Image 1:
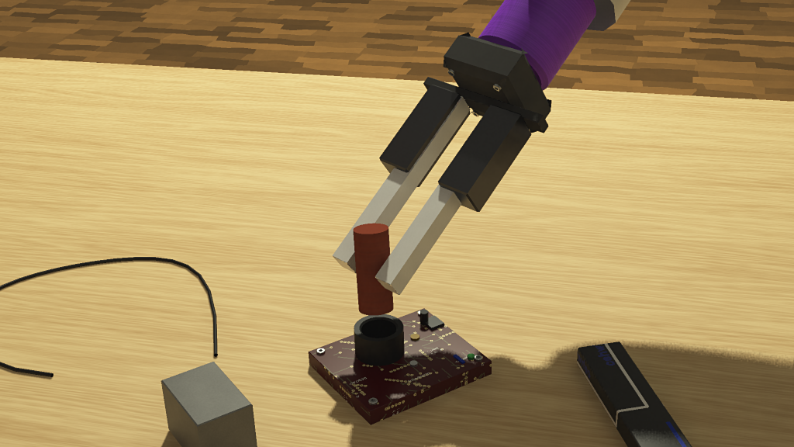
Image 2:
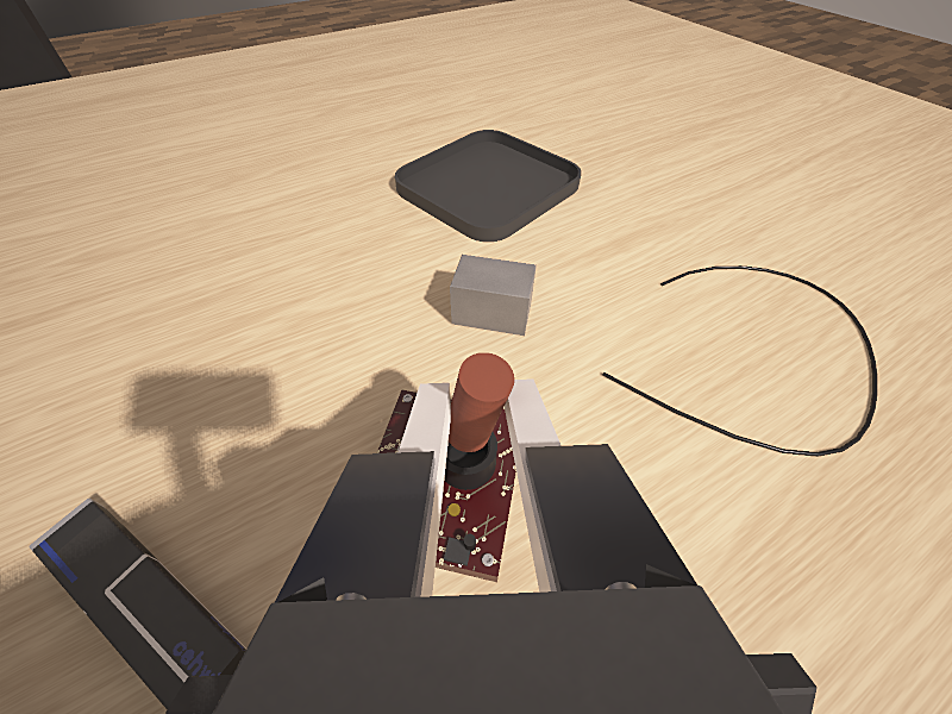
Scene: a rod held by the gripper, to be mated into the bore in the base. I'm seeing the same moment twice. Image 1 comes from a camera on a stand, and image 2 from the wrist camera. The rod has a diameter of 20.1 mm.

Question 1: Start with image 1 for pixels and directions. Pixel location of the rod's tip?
(376, 309)
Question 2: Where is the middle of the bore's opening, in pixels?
(378, 327)
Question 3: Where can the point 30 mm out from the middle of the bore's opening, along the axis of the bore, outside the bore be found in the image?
(376, 282)
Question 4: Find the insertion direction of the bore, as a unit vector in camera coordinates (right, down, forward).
[0.03, 0.88, 0.47]
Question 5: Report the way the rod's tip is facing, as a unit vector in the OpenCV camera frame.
[0.06, 0.95, 0.29]
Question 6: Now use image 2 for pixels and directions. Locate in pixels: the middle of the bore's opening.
(466, 445)
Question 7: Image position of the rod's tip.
(467, 430)
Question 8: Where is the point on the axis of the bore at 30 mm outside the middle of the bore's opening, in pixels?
(465, 410)
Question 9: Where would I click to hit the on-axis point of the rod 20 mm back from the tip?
(474, 411)
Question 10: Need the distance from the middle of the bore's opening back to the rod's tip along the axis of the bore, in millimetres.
12.5
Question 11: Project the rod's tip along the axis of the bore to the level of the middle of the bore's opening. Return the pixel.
(467, 444)
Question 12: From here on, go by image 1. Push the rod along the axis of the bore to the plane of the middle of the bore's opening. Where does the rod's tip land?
(377, 327)
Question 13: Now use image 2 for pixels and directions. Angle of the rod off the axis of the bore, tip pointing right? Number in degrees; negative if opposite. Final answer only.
-8
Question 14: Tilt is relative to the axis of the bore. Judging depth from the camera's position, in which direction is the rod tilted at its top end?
Toward the camera's position
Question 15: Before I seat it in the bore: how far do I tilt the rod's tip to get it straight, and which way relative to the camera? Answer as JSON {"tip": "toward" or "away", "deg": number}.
{"tip": "toward", "deg": 7}
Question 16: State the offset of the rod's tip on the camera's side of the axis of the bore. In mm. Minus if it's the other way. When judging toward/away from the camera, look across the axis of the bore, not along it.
-0.5
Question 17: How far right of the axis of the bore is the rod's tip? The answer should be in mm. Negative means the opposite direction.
+0.7
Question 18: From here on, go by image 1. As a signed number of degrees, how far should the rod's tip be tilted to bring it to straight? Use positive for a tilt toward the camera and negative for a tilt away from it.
-11°
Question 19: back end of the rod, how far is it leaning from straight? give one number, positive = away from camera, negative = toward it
+11°
